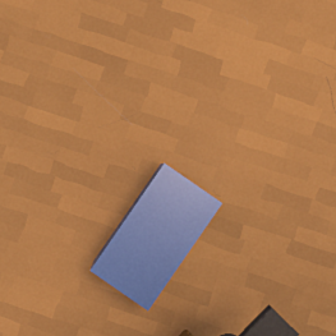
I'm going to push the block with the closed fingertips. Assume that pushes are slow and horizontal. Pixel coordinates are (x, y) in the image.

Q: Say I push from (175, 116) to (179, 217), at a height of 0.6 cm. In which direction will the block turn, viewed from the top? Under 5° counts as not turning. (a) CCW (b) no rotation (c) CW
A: c
